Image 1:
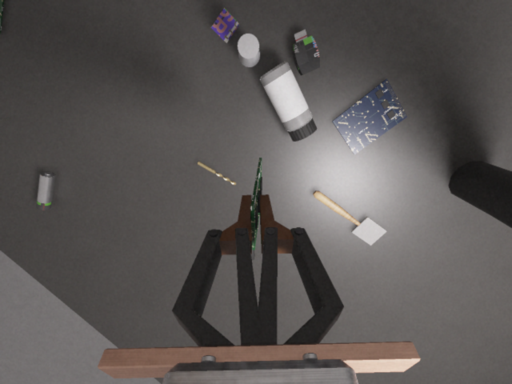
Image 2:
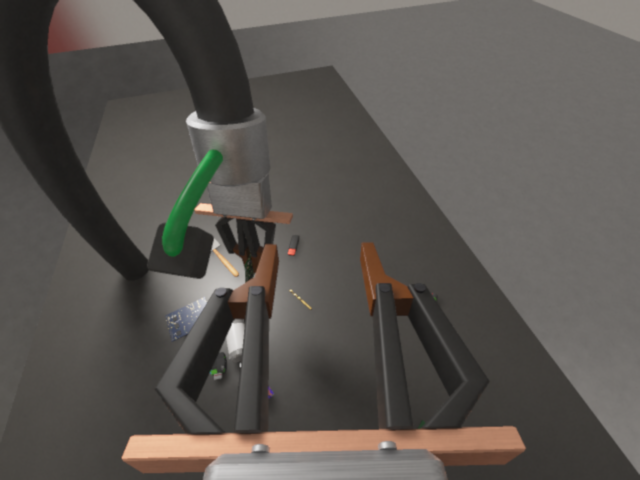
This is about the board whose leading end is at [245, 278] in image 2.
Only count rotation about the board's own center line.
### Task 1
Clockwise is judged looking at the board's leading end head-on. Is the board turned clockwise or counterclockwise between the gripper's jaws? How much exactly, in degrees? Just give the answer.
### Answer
7° clockwise

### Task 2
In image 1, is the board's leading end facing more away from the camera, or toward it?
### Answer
Toward

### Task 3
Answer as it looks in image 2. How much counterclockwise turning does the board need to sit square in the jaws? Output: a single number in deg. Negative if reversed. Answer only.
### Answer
7

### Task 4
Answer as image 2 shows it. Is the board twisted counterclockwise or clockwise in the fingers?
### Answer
Clockwise

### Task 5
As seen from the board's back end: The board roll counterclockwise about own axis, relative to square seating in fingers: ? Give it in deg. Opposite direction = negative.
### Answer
7
